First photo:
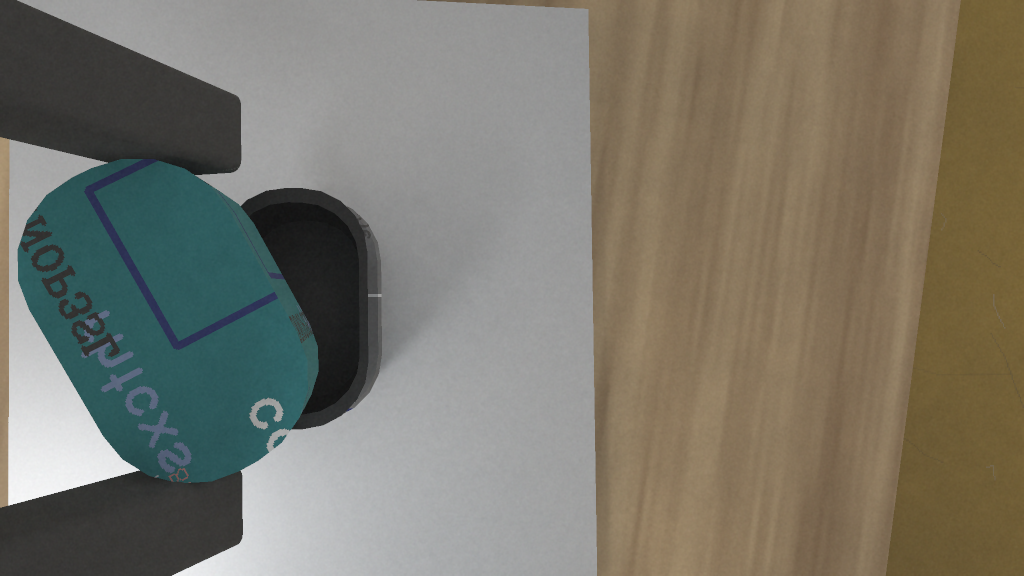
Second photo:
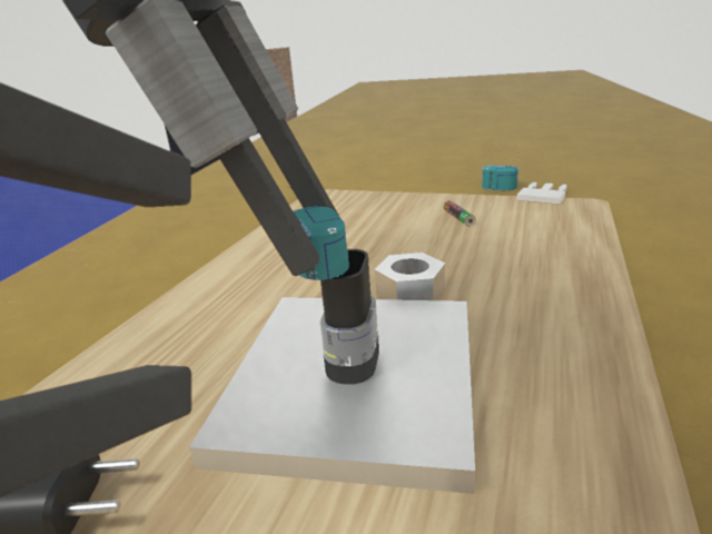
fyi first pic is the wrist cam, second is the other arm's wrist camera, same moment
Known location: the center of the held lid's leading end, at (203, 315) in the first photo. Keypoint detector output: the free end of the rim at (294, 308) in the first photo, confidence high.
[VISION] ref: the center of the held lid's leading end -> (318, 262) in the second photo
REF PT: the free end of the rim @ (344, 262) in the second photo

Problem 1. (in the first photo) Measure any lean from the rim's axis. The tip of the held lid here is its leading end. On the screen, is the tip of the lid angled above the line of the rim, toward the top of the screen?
Yes

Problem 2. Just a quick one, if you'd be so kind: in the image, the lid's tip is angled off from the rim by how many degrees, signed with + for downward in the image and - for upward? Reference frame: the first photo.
-1.7°

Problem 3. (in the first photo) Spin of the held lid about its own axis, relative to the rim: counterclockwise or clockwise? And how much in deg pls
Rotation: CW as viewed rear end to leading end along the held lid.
Counterclockwise, 27.7°

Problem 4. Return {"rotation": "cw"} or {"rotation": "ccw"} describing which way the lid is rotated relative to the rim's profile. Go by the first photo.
{"rotation": "ccw"}

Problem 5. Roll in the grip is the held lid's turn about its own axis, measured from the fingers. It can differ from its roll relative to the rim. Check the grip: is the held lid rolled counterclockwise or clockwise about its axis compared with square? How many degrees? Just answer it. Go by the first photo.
Counterclockwise, 27.7°

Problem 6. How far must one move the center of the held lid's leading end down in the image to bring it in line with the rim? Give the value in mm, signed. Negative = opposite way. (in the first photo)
-0.9

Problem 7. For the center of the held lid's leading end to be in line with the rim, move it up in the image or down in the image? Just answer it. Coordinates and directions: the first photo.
Up

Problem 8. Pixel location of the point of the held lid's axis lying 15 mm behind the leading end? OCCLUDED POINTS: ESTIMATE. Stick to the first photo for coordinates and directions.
(177, 319)

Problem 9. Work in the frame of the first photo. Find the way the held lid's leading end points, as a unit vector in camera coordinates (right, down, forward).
[-0.17, 0.00, 0.99]

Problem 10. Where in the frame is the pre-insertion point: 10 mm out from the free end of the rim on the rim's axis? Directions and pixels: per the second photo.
(342, 241)

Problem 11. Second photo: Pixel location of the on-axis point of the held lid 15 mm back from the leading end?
(315, 230)

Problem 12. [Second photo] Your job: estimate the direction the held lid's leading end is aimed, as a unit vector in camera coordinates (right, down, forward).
[0.08, 0.89, 0.45]

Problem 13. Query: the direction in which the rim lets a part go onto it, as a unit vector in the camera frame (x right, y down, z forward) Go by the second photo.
[0.07, 0.90, 0.42]

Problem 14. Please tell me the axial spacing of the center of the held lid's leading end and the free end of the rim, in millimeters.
0.6 mm

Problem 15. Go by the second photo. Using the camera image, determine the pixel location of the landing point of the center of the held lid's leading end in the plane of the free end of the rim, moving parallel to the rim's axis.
(319, 263)

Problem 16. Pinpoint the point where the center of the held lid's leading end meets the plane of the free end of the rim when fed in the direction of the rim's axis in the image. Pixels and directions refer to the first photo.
(204, 315)
